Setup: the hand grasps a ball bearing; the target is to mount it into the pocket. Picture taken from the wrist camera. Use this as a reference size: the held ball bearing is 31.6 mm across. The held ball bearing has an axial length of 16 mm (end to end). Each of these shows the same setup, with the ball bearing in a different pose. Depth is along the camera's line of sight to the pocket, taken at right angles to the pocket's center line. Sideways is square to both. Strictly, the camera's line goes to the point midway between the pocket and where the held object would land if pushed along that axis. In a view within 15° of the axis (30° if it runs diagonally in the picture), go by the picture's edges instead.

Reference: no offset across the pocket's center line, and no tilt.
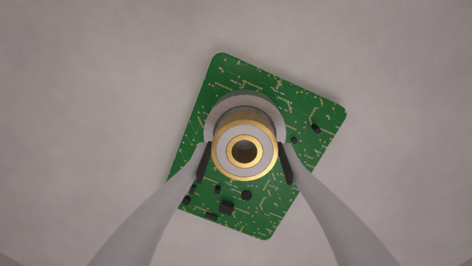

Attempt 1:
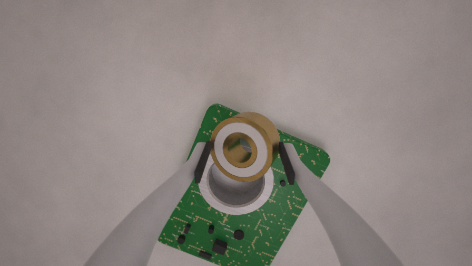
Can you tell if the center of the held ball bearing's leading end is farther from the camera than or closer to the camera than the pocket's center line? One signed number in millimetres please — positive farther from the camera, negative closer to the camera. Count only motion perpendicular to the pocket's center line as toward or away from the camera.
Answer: -27.3
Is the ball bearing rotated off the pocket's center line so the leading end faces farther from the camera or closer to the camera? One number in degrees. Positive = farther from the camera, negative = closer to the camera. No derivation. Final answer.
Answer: -0.1
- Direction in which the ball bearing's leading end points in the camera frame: [0.38, -0.23, 0.89]
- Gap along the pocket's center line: 8.2 mm

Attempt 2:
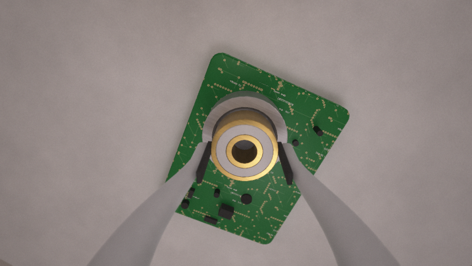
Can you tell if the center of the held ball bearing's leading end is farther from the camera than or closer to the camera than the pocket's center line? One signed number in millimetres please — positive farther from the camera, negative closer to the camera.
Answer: 0.0
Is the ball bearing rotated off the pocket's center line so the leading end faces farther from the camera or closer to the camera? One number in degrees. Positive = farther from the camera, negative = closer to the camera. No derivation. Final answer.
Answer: -0.1
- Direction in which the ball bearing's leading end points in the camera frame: [0.04, -0.35, 0.94]
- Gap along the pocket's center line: 0.3 mm

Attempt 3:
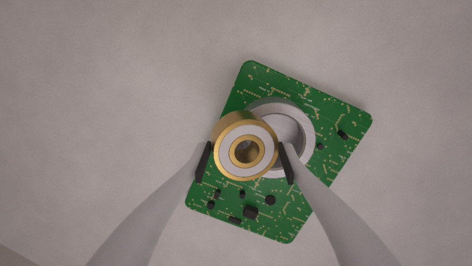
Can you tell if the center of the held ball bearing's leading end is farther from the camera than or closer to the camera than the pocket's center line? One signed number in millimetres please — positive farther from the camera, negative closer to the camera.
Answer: -7.0
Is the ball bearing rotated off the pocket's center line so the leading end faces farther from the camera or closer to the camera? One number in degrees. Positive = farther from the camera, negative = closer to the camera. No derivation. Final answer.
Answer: -2.2
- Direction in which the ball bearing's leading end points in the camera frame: [-0.18, -0.34, 0.92]
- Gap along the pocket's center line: 5.8 mm

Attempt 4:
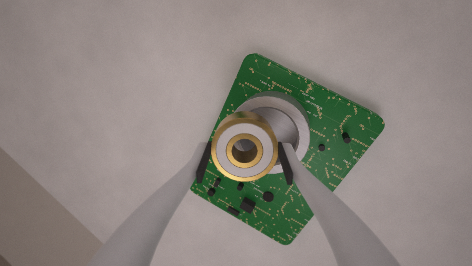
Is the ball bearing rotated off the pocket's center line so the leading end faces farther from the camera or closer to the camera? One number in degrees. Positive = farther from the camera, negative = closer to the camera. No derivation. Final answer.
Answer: +10.1
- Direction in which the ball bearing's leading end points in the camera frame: [0.03, -0.28, 0.96]
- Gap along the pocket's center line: 8.1 mm

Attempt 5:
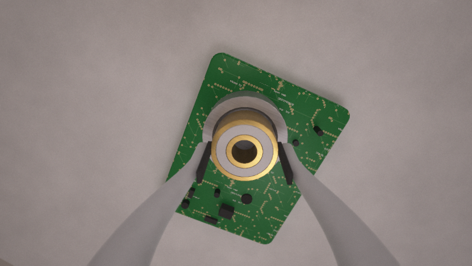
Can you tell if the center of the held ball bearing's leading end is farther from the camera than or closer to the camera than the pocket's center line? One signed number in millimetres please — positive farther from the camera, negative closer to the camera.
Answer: 0.0
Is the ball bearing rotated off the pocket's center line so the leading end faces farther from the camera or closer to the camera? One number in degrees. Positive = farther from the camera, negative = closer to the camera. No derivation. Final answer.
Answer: -0.2
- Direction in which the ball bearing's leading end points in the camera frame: [0.05, -0.35, 0.94]
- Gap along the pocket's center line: 0.3 mm

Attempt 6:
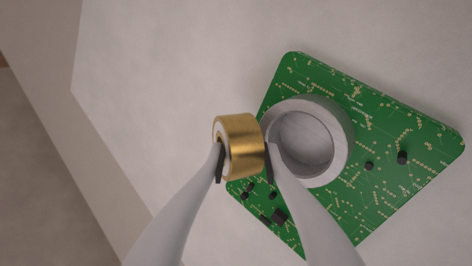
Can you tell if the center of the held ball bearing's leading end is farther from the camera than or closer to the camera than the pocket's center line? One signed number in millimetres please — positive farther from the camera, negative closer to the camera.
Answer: +15.2
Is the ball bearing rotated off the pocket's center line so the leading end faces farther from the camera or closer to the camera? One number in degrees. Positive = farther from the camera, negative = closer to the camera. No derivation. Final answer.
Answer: -26.0
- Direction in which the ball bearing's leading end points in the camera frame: [0.94, -0.12, 0.32]
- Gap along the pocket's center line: 9.5 mm

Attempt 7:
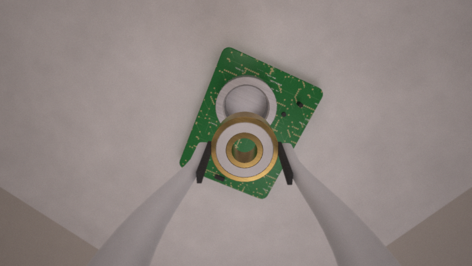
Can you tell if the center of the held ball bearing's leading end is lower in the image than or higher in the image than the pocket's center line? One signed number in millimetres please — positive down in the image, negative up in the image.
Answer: +5.9
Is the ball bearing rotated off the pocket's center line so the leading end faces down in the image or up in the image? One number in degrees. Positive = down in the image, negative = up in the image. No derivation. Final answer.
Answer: +4.6
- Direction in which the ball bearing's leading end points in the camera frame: [0.04, -0.24, 0.97]
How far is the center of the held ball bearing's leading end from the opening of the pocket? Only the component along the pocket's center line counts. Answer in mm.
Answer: Unclear from nearly end-on: probably 50 to 68 mm. A side view would help.
